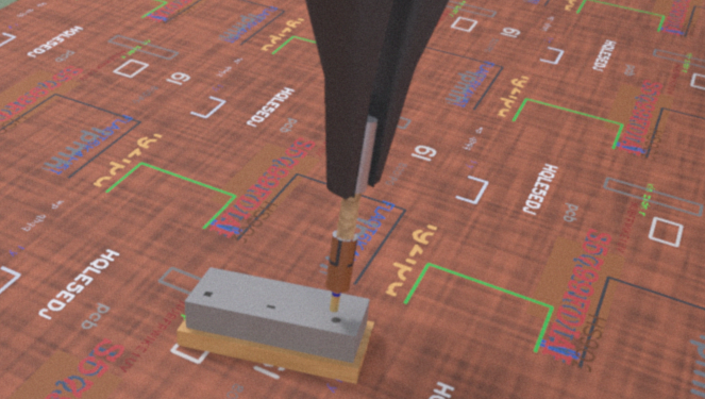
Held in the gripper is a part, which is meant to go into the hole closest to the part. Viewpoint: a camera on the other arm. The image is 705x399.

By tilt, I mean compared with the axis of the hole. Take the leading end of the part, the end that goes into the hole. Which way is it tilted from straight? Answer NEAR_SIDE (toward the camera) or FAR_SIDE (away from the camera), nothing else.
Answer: NEAR_SIDE
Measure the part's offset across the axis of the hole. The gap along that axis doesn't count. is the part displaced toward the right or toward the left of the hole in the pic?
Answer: toward the left
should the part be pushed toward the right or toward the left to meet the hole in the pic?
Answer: toward the right
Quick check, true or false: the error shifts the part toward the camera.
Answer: False
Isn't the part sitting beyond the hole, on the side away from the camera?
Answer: Yes
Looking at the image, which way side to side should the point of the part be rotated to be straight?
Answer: Right
